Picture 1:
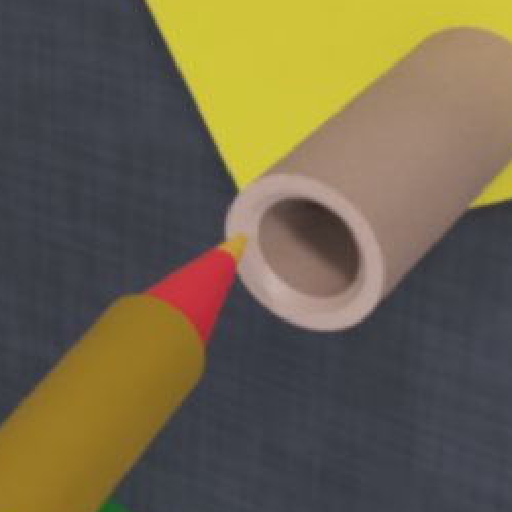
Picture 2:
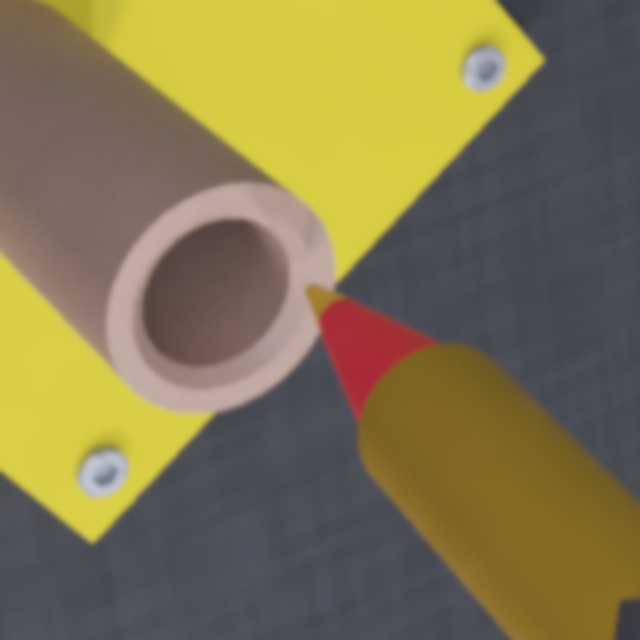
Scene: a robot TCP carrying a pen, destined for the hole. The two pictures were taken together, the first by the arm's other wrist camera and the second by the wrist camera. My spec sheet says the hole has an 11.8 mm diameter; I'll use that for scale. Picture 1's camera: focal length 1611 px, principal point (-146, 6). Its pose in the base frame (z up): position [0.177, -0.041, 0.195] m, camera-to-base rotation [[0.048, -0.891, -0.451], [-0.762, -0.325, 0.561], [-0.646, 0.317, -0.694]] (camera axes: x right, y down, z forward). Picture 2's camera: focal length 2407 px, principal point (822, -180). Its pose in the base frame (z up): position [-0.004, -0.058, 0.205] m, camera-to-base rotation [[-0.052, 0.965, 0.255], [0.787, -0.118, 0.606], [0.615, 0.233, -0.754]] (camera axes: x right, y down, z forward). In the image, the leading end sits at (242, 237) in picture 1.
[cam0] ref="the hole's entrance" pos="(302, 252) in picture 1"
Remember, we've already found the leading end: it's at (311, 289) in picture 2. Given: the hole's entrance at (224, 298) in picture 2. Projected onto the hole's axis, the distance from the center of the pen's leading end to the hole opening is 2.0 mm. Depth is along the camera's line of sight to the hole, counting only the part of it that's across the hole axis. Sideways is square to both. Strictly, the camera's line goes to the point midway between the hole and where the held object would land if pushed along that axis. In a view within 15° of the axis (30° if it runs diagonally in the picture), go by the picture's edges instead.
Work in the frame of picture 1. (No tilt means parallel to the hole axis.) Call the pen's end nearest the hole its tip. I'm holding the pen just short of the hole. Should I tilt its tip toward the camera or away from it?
Toward the camera.

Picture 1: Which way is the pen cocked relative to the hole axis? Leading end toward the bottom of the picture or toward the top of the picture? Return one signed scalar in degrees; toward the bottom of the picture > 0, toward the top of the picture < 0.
-5

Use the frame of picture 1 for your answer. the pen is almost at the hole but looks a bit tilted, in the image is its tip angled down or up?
its tip is angled up.

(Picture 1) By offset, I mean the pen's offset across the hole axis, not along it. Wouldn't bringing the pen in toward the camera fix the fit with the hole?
Yes
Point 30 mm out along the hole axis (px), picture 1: (157, 388)
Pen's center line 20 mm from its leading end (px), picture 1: (163, 331)
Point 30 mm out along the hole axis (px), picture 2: (423, 477)
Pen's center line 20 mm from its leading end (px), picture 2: (419, 403)
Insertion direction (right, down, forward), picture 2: [-0.61, -0.23, 0.75]
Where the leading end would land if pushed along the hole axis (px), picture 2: (299, 279)
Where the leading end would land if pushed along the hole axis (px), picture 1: (251, 229)

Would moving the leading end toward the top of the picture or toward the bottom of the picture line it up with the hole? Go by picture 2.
Down

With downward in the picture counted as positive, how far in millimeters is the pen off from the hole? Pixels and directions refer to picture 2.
-4.6 mm
